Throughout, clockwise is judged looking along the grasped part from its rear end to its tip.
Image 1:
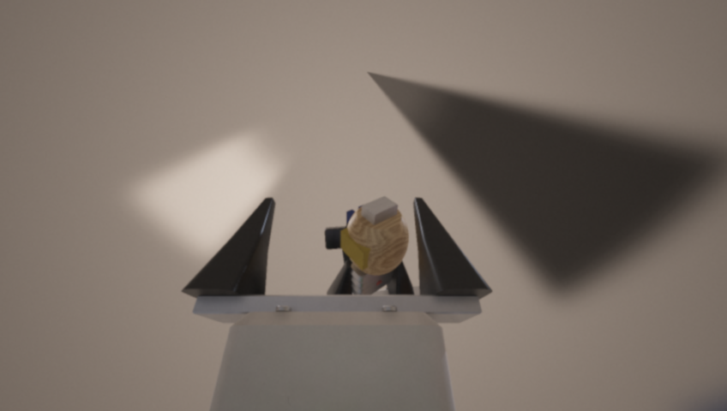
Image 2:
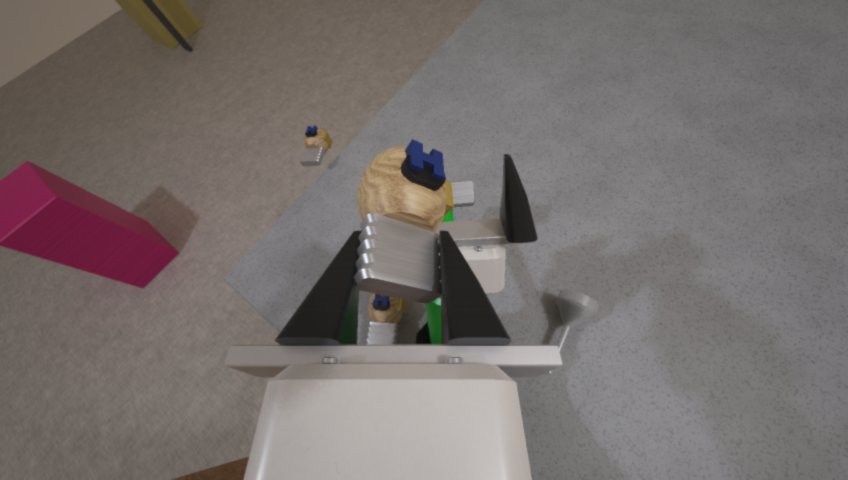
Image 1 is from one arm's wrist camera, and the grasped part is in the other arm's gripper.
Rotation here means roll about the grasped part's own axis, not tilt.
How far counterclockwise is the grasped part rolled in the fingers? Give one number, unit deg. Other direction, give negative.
-29

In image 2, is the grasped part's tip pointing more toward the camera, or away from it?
away

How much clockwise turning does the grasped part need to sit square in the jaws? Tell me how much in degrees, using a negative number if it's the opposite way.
-29
